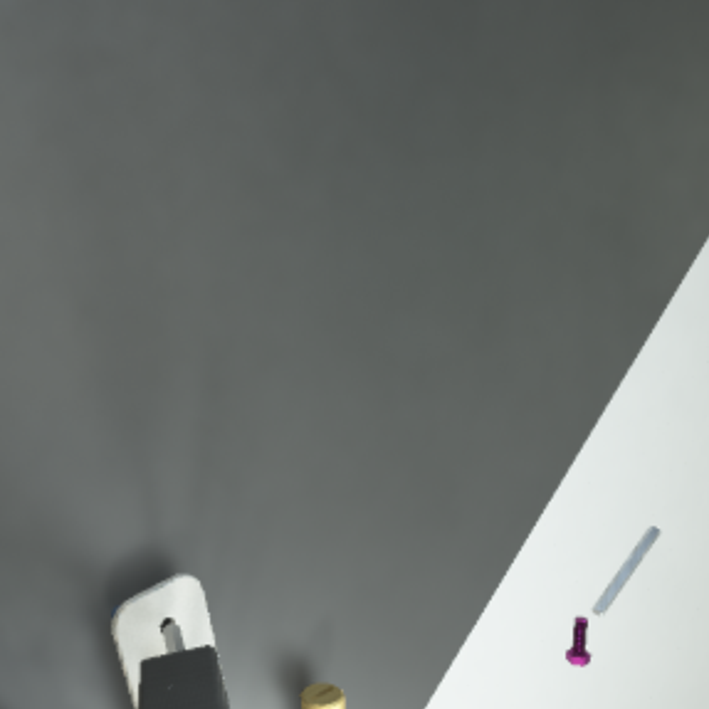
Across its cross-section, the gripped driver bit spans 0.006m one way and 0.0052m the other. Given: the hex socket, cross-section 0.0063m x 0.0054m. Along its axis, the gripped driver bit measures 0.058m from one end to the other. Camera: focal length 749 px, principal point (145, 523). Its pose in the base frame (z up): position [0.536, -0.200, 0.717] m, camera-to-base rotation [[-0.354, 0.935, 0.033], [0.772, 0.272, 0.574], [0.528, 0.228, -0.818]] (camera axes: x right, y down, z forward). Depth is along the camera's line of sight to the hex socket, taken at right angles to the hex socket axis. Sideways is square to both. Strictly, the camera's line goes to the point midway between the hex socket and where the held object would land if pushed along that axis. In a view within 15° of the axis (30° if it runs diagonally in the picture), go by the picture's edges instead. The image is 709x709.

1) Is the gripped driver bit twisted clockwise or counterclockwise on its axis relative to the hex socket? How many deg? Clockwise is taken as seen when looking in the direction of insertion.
Hard to tell from this view: somewhere between 7 degrees clockwise and 30 degrees counterclockwise. I'd look again from closer, or from another side.

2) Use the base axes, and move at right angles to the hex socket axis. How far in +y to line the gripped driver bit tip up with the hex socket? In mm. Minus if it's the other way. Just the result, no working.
0.8

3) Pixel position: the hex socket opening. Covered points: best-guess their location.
(168, 625)

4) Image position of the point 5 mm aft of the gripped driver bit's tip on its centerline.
(173, 640)

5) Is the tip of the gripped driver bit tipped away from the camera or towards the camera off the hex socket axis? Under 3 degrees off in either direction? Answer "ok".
Away

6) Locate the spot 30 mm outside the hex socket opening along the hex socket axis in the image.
(230, 664)

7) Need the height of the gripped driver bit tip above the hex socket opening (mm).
3.4

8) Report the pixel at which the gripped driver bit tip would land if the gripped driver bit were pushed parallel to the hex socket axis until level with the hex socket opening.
(165, 627)

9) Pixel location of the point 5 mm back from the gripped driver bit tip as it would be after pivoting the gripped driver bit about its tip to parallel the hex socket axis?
(181, 637)

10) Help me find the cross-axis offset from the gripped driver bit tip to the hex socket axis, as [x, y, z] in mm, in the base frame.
[-0.6, 0.8, 0.0]

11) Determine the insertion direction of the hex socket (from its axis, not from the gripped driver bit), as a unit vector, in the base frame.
[0.00, 0.00, -1.00]

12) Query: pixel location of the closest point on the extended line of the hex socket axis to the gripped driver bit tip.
(174, 629)

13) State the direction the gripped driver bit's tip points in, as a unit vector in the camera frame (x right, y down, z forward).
[-0.09, -0.43, 0.90]

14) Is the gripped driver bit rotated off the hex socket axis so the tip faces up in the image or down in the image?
Up

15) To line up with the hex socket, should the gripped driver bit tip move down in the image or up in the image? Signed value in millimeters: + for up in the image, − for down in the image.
0.7

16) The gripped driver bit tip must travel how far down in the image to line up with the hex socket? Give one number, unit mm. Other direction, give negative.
-0.7

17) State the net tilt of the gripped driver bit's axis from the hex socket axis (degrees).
28

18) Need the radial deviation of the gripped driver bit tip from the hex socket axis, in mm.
1.0
